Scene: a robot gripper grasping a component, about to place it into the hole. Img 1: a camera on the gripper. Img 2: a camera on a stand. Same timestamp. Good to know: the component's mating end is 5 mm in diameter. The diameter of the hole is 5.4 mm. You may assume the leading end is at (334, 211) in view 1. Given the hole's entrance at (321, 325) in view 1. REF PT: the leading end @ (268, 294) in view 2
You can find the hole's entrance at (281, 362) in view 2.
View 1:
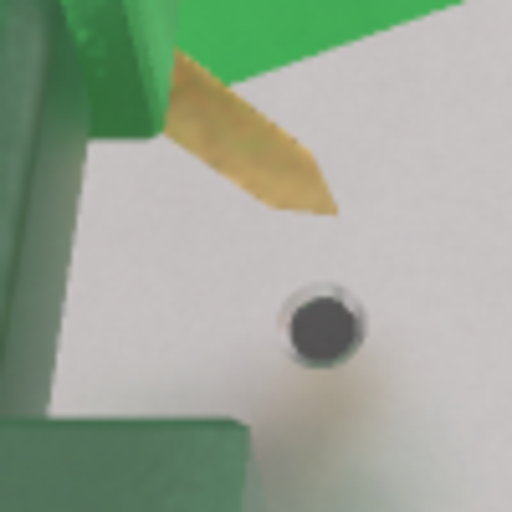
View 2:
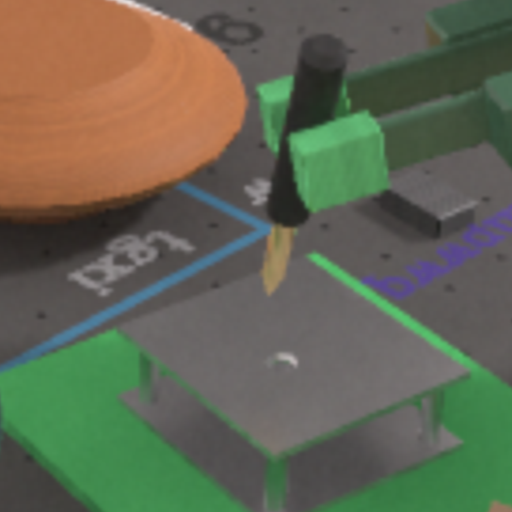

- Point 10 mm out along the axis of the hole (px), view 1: (306, 284)
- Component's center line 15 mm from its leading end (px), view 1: (231, 136)
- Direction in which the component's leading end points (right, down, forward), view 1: [0.38, 0.40, 0.83]
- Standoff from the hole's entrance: 17.3 mm
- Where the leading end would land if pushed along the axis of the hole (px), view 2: (265, 357)
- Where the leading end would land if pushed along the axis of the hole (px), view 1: (356, 288)

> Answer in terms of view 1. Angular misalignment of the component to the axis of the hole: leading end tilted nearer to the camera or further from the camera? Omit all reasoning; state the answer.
Nearer

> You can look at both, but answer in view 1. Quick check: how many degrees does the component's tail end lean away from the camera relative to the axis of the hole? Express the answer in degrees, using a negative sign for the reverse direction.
+7.5

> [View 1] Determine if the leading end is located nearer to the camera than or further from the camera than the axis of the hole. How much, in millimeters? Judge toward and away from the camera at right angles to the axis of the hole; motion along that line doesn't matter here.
Further, 2.0 mm

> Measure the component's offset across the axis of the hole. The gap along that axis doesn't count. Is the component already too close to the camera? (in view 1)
No

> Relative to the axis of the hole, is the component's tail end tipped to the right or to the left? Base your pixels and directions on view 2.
Right

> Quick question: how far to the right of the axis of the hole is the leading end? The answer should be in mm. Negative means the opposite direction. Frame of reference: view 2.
-3.8

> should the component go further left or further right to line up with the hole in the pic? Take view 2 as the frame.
further right
